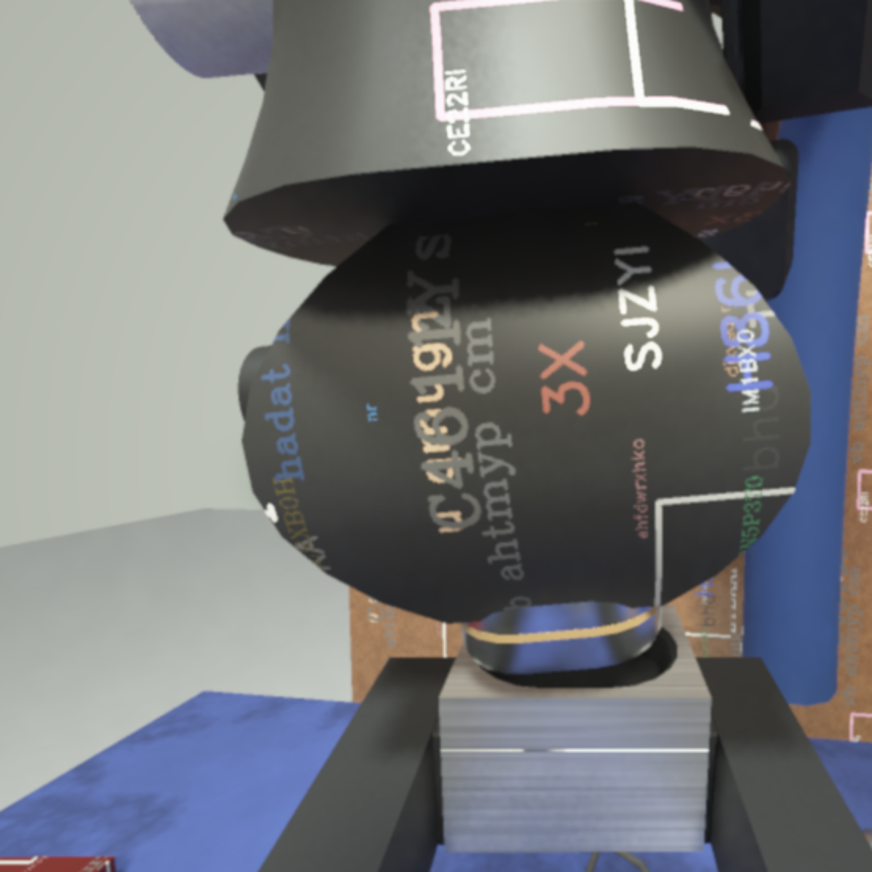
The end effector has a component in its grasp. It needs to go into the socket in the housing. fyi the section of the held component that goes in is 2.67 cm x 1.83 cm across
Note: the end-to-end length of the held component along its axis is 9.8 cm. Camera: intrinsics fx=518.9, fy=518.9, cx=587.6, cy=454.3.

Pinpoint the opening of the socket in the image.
(576, 643)

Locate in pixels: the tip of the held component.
(563, 632)

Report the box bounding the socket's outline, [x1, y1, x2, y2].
[480, 612, 671, 684]

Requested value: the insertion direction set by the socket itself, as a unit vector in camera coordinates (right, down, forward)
[-0.01, 0.99, 0.16]

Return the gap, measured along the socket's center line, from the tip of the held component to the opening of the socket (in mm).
8.2

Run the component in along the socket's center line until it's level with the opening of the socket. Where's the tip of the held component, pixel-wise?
(563, 687)

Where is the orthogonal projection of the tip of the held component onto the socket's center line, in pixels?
(576, 595)

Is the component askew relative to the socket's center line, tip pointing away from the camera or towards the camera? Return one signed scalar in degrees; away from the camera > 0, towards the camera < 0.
+2

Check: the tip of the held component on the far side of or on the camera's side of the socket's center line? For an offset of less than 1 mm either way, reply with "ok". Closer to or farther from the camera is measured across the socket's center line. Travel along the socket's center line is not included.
camera's side

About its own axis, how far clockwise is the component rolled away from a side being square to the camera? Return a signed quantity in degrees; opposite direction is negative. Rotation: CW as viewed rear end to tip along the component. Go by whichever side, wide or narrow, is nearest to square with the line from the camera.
+5

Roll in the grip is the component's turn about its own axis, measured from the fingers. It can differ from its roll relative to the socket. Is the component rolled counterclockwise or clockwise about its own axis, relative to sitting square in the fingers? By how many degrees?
28 degrees counterclockwise

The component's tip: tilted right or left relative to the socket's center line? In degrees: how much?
6 degrees right
